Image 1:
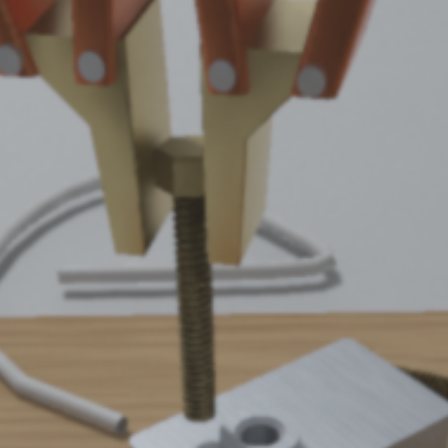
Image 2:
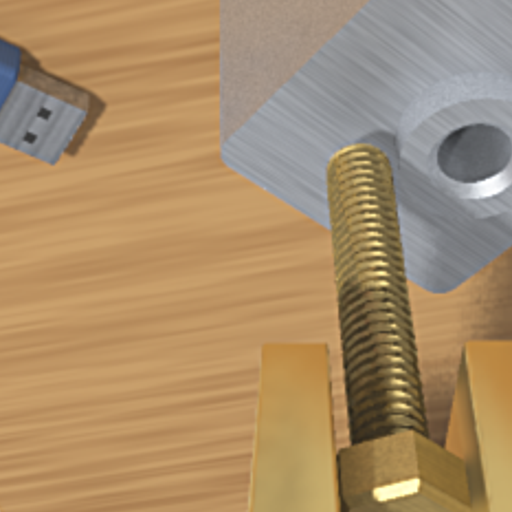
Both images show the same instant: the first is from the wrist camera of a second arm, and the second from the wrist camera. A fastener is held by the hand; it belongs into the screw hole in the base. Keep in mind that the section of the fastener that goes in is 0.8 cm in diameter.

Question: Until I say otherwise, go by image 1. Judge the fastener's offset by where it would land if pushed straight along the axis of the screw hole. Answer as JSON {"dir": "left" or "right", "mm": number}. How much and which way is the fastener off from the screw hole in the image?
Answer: {"dir": "left", "mm": 13.7}
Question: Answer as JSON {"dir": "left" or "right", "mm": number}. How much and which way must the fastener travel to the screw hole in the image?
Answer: {"dir": "right", "mm": 13.7}
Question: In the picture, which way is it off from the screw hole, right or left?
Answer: left
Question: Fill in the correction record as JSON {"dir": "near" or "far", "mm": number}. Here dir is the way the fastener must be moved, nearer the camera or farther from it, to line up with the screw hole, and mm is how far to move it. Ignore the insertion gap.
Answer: {"dir": "near", "mm": 4.3}
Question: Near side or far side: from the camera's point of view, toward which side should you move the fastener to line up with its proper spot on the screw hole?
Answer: Near side
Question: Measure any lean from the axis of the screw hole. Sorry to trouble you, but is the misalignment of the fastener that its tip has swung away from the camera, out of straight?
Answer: No
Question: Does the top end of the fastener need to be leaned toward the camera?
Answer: Yes
